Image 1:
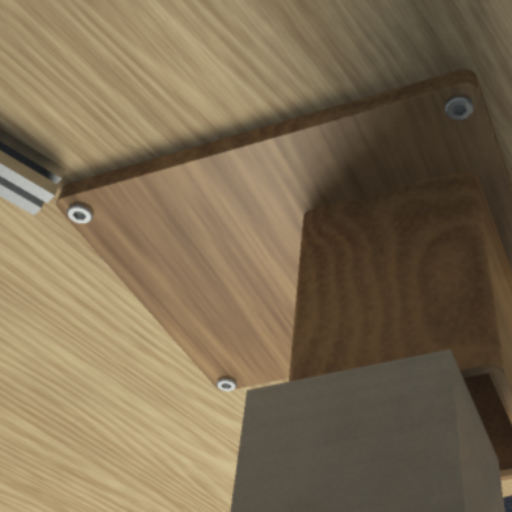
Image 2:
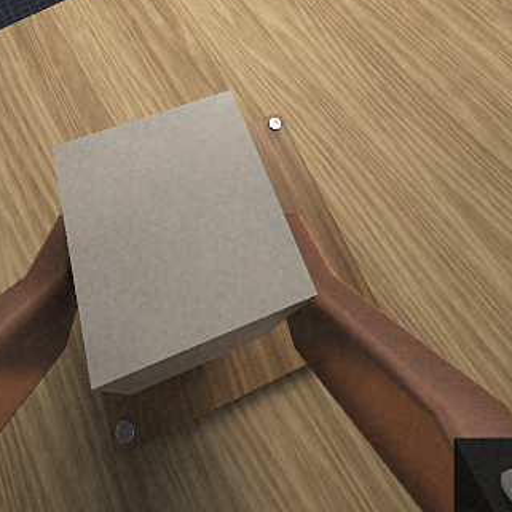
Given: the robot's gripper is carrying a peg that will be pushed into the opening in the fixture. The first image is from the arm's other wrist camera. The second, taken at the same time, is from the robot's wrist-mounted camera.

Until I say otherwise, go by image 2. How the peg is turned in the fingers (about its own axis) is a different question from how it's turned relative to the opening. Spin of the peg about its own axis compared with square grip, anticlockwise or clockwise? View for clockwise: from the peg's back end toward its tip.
Anticlockwise
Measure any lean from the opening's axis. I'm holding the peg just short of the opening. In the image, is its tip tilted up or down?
Up
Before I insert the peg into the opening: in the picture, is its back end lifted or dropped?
Dropped
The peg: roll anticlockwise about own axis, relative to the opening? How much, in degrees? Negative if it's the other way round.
-1
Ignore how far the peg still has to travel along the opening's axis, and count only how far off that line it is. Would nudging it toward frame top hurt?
No
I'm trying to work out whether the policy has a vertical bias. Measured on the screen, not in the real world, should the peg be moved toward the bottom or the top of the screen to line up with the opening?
Top
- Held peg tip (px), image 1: (379, 426)
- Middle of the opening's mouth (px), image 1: (421, 442)
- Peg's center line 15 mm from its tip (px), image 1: (379, 497)
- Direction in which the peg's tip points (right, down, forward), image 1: [0.00, -0.67, 0.75]
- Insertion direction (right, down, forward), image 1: [0.00, -0.69, 0.72]
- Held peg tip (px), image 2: (176, 286)
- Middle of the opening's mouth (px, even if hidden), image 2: (149, 233)
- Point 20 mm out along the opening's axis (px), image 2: (146, 215)
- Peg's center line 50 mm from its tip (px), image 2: (175, 252)
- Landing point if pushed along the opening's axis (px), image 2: (176, 290)
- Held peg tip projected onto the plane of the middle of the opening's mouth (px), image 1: (379, 401)
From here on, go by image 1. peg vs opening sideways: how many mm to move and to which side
8.9 mm, right
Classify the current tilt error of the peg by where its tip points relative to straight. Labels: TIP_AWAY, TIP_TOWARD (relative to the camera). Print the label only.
TIP_AWAY
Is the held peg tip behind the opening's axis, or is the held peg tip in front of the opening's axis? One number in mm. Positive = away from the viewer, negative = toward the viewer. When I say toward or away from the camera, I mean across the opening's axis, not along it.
-16.9
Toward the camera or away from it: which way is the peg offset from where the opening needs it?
Toward
